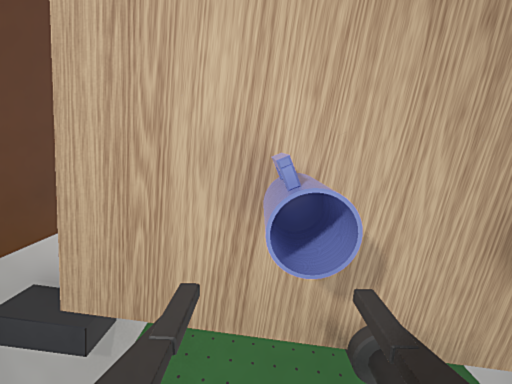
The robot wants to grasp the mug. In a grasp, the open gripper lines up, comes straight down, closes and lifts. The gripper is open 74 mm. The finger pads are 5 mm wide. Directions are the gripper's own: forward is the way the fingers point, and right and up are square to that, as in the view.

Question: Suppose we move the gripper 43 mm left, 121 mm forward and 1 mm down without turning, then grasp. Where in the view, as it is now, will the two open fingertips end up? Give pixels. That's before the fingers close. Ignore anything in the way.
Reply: [188, 214] and [261, 216]

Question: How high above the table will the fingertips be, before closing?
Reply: 58 mm

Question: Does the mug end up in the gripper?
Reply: No.
